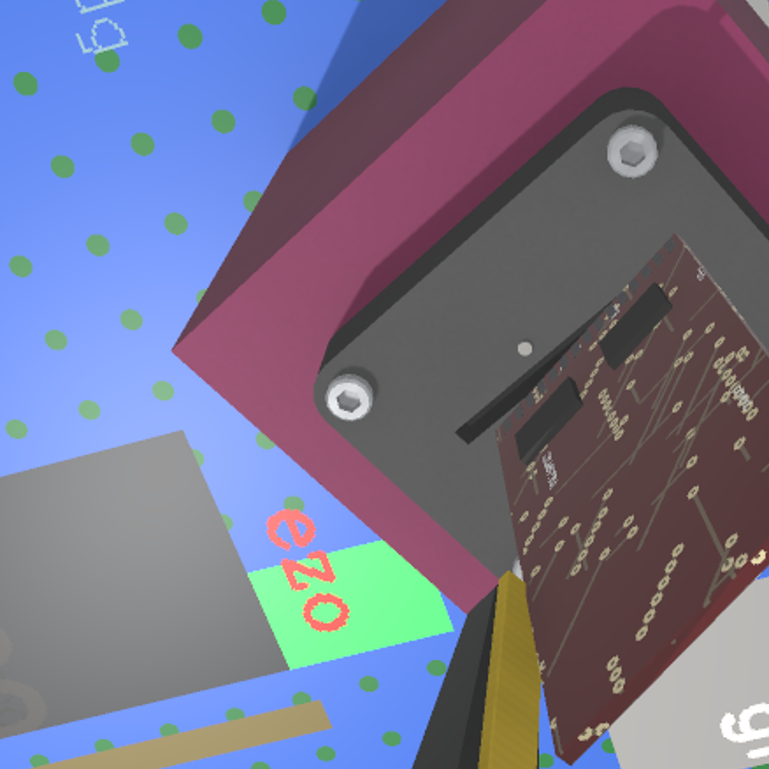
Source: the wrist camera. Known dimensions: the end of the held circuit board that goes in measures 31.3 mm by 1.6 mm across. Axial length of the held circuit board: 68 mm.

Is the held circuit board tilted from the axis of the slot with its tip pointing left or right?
Left
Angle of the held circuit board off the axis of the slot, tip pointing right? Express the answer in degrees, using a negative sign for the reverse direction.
-6
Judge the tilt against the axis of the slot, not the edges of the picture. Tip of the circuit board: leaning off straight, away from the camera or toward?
Away
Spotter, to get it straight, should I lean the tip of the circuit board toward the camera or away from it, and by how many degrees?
Toward the camera, 5°
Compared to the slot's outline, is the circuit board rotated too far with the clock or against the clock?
against
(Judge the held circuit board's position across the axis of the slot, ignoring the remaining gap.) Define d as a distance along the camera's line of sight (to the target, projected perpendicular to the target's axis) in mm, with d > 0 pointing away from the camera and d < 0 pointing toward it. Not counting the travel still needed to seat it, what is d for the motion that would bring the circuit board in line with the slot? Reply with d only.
17
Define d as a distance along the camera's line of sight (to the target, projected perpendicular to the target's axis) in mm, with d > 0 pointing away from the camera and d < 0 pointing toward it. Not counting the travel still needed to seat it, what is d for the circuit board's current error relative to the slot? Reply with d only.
-17
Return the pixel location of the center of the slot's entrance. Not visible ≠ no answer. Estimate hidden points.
(545, 368)
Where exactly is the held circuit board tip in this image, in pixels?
(588, 337)
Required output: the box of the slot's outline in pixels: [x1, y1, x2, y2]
[454, 287, 640, 445]
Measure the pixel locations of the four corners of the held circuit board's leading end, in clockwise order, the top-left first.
(674, 232), (684, 240), (505, 438), (495, 430)
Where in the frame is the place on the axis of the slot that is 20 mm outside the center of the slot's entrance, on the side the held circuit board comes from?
(544, 432)
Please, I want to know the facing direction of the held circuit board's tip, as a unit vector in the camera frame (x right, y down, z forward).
[-0.13, -0.38, 0.92]
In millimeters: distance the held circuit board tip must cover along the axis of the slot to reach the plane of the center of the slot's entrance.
29 mm
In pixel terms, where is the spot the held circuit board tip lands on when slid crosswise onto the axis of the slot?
(543, 466)
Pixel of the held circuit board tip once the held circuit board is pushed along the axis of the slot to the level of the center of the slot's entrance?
(584, 252)
